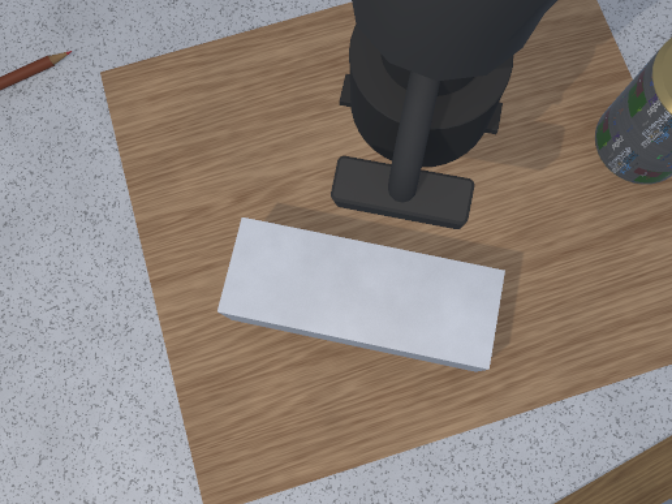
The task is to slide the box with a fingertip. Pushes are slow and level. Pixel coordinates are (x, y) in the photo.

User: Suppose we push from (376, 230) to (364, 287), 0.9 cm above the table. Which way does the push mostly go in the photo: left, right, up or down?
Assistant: down

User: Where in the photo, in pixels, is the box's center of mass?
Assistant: (361, 296)

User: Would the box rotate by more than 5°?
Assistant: No
